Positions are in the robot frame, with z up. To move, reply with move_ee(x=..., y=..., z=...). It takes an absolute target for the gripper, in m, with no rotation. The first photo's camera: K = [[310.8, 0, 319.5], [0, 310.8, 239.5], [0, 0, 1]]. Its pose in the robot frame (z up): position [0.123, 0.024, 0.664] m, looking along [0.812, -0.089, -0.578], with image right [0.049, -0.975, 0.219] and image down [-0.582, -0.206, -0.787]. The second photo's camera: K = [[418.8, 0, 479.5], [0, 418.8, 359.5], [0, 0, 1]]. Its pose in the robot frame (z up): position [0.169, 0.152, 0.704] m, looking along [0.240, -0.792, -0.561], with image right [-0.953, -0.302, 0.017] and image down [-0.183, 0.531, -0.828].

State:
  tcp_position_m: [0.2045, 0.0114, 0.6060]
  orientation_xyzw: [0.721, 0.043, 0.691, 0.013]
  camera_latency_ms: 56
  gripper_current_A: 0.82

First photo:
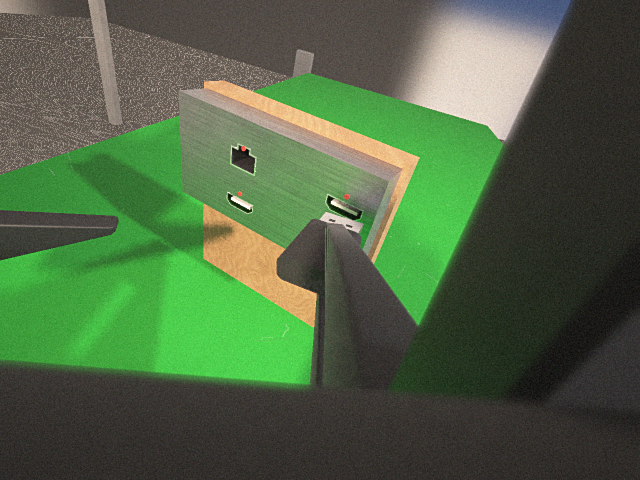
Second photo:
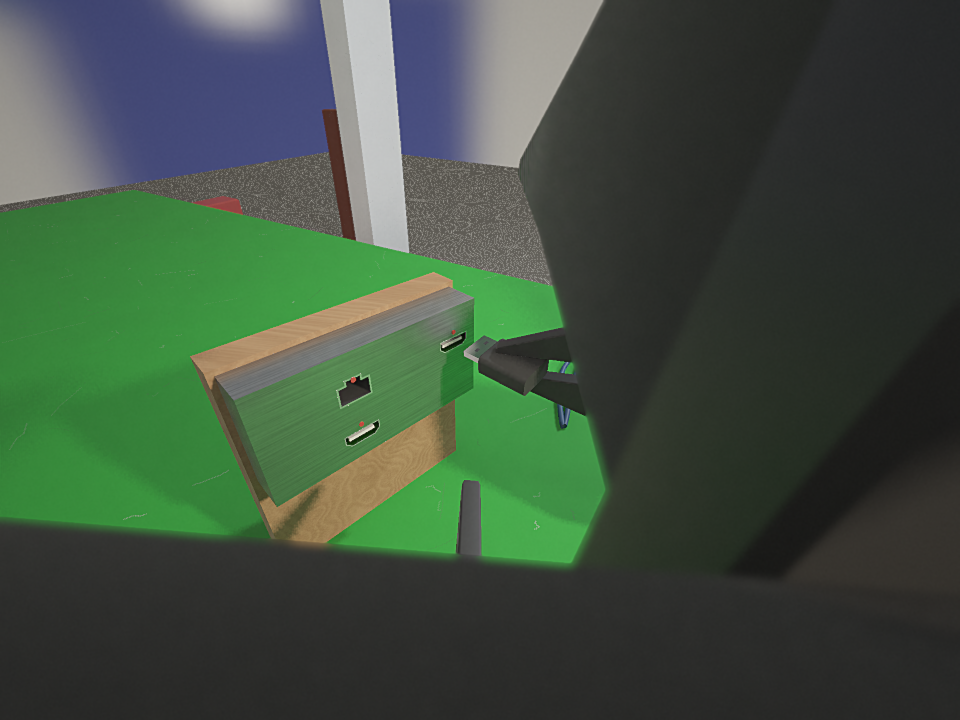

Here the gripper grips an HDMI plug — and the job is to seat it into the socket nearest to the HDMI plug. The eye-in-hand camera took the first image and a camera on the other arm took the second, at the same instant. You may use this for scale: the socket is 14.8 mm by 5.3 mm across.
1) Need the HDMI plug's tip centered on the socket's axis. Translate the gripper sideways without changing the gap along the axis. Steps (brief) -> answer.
Now at [0.2045, 0.0114, 0.6060]
Move by [0.0019, 0.0038, 0.0002]
x: 0.2045 + 0.0019 = 0.2064
y: 0.0114 + 0.0038 = 0.0152
z: 0.6060 + 0.0002 = 0.6062
Answer: move_ee(x=0.2064, y=0.0152, z=0.6062)
